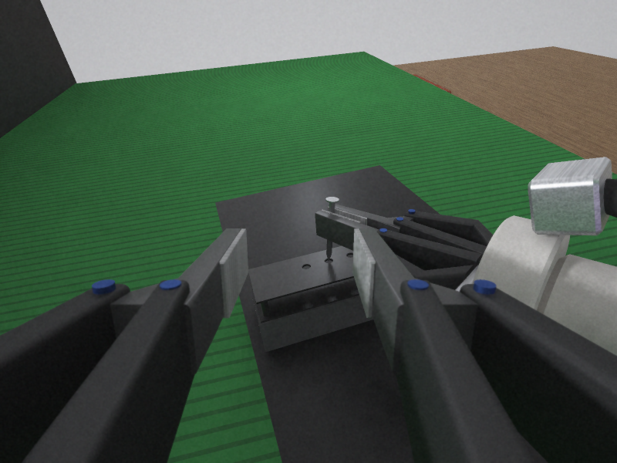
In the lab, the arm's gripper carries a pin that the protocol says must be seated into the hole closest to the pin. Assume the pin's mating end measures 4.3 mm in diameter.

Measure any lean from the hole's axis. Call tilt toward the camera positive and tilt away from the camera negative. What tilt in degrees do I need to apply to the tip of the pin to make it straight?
-3°
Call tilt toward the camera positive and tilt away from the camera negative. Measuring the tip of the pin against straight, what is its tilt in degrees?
+3°
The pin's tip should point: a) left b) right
b
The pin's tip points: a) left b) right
a
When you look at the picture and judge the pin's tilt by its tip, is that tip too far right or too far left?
The tip is too far left.
